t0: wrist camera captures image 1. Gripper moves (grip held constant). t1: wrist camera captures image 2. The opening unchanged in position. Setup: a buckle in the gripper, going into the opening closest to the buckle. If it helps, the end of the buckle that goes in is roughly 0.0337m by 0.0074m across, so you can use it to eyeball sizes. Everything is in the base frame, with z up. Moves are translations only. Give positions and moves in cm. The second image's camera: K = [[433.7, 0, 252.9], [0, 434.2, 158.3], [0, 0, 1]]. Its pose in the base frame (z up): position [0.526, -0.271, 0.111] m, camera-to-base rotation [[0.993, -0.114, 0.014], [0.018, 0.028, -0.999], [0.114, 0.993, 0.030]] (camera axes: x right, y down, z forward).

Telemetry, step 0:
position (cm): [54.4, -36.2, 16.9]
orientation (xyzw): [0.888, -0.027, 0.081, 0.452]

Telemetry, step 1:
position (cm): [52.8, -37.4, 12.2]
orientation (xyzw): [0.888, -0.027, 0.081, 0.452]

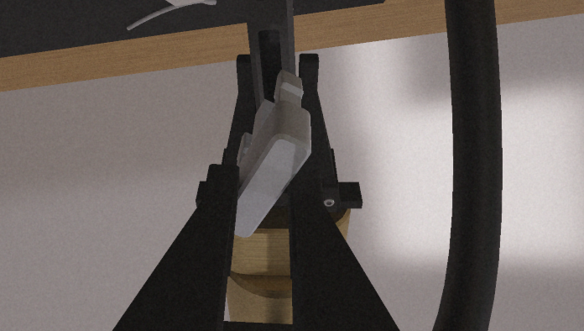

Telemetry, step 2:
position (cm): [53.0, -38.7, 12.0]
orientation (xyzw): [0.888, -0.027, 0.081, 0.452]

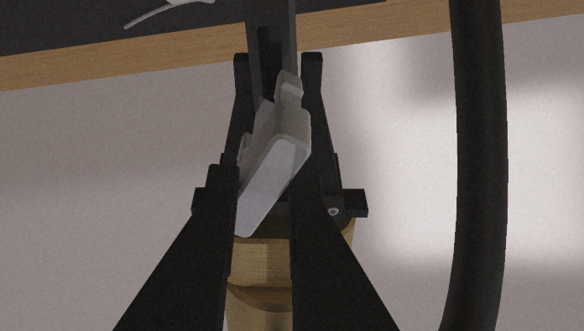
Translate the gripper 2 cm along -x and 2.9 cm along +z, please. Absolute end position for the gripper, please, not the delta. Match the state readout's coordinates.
[51.0, -38.7, 14.9]
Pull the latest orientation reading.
[0.888, -0.027, 0.081, 0.452]
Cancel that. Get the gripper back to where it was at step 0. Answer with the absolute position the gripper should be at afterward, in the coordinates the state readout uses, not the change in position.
[54.4, -36.2, 16.9]
